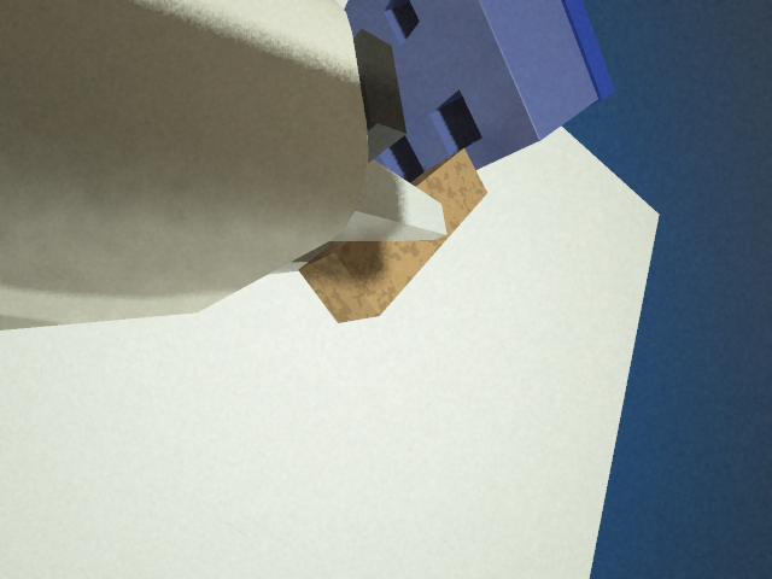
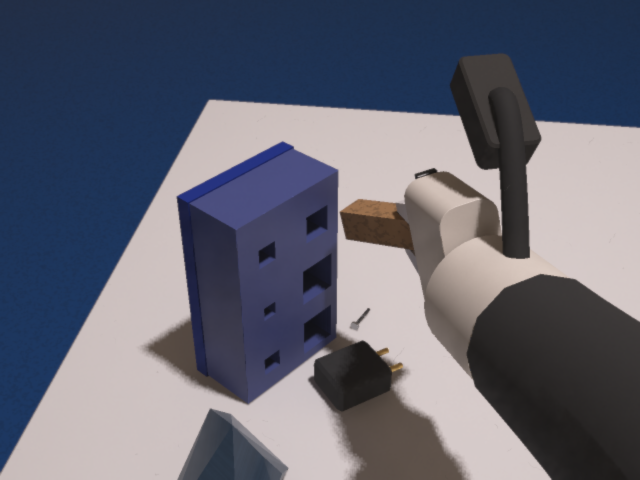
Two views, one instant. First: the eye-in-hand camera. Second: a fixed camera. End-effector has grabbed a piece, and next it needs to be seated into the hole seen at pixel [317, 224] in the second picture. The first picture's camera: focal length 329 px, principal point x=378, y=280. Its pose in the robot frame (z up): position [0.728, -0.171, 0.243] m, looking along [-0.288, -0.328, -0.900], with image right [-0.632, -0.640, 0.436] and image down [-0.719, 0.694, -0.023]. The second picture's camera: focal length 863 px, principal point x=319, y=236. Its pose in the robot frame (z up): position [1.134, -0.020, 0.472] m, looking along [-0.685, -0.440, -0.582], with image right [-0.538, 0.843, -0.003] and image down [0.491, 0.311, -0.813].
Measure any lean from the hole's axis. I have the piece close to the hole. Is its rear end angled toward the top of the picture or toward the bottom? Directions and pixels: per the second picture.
Top
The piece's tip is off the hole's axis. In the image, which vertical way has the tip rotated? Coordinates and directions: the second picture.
Down
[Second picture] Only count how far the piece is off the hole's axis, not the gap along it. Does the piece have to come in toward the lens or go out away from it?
in
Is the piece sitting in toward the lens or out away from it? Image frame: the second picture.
out
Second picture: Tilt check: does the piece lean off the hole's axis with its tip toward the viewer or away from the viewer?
away
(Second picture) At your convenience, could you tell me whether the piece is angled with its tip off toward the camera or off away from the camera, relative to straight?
Away
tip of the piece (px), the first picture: x=455, y=181
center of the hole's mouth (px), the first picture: x=454, y=125
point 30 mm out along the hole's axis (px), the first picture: x=408, y=152
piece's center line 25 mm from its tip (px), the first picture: x=430, y=204
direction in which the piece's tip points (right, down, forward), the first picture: [0.56, -0.57, 0.61]
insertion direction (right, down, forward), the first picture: [0.74, -0.56, 0.37]
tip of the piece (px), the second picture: x=352, y=219
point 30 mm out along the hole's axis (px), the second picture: x=349, y=240
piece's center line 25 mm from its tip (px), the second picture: x=379, y=222
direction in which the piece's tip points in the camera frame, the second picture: [-0.73, -0.12, 0.67]
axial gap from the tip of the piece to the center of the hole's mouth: 14 mm
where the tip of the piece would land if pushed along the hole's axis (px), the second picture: x=337, y=211
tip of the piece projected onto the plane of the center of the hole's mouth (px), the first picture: x=475, y=167
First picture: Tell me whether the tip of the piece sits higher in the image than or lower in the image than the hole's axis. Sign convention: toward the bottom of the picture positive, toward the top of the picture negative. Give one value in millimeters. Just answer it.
21
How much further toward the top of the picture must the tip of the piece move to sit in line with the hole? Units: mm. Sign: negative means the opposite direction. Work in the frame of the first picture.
21
